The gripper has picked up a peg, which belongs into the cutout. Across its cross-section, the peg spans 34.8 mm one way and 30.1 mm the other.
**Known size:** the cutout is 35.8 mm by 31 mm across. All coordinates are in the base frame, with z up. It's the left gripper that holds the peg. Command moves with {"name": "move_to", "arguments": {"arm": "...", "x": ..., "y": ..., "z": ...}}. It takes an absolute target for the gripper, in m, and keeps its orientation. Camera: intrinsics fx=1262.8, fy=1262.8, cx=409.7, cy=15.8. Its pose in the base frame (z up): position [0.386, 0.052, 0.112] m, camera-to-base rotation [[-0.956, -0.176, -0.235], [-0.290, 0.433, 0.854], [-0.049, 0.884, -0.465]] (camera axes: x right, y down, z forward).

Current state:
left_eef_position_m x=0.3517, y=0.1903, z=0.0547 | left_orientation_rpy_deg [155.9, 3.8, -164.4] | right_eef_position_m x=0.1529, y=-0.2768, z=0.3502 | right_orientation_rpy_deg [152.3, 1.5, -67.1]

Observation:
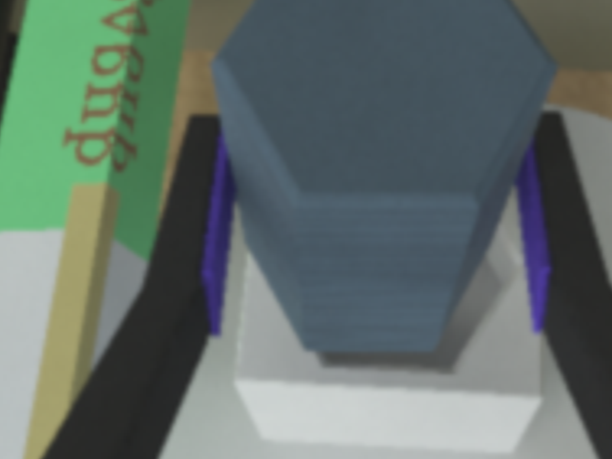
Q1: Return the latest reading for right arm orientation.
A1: [152.3, 1.5, -67.1]
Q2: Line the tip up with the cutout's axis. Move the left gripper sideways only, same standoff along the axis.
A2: {"name": "move_to", "arguments": {"arm": "left", "x": 0.3481, "y": 0.1893, "z": 0.0537}}
